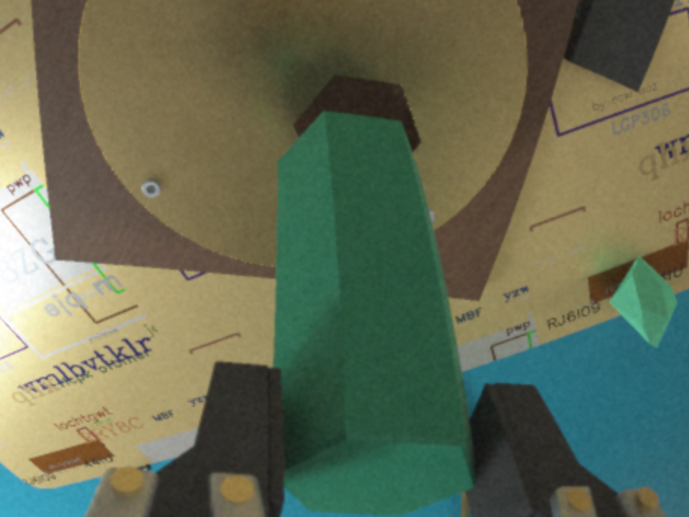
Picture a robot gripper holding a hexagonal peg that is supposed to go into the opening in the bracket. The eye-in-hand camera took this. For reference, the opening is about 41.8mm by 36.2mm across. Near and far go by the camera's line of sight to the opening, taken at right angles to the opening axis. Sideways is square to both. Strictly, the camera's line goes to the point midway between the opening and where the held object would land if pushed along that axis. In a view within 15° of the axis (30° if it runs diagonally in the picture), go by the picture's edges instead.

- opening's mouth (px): [358, 133]
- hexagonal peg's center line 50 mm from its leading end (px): [366, 308]
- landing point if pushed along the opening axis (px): [340, 131]

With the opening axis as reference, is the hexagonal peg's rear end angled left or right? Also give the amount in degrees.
left, 5 deg

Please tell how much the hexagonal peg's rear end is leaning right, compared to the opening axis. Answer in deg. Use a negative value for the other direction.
-5

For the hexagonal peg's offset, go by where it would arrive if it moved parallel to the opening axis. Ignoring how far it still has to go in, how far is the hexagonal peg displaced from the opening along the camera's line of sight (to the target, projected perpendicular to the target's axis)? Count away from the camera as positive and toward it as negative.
-2.4 mm

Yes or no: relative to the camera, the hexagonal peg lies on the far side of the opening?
No

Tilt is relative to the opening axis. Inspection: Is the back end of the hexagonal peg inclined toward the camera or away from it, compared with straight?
The back end is inclined 10° away from the camera.

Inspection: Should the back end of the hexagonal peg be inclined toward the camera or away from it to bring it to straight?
The back end should be inclined 10° toward the camera.
